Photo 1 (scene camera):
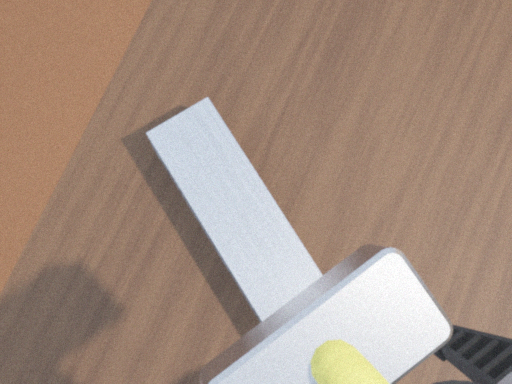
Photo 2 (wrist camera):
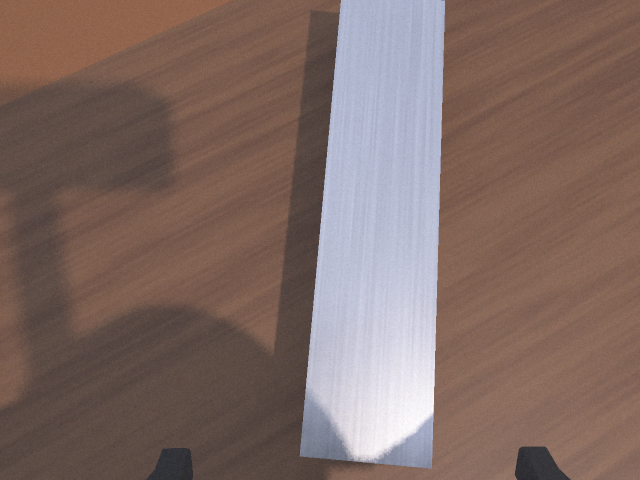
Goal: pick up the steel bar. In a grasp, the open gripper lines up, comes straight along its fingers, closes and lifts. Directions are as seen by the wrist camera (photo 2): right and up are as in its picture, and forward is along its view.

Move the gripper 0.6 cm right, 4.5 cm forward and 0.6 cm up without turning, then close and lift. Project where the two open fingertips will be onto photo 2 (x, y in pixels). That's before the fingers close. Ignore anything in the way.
(242, 386) and (482, 385)

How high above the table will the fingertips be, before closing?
1.2 cm

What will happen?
It swings in the fingers, since they grip too far from its center of mass.

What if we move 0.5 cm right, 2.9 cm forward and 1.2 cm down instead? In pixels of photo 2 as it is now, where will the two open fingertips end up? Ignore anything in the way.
(231, 462) and (495, 461)
